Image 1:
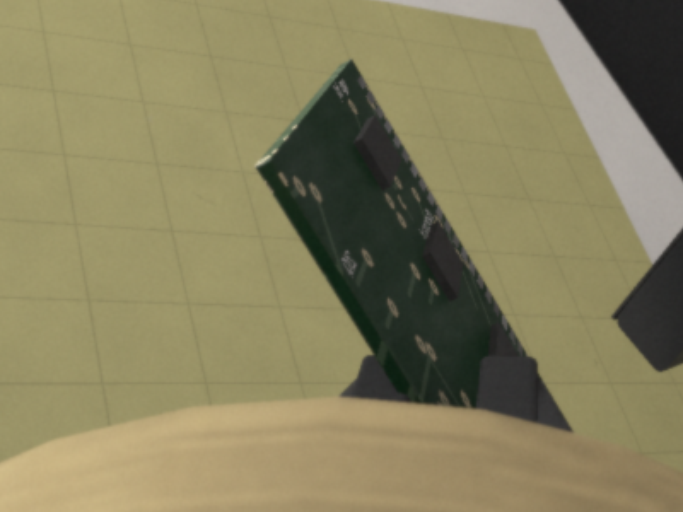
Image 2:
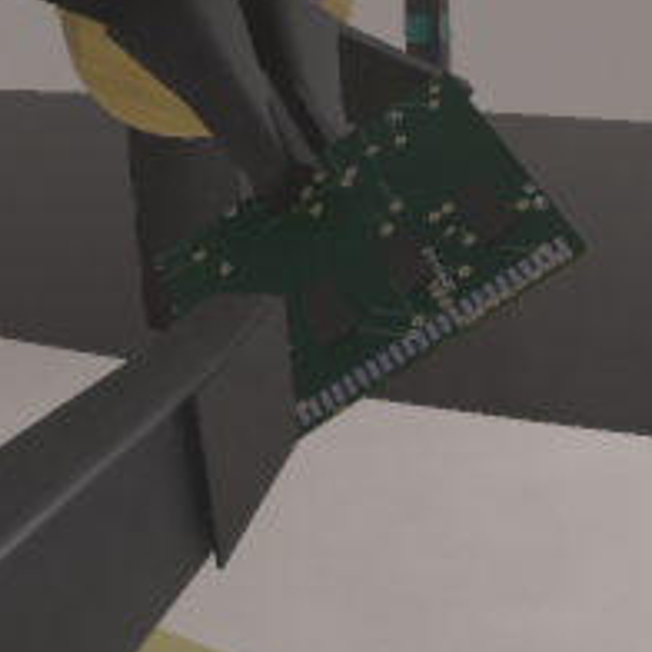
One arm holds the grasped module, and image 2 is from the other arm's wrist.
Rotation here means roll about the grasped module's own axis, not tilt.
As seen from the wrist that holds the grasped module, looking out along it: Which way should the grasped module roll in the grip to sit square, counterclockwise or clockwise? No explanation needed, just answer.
clockwise
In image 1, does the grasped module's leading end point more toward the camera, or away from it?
away
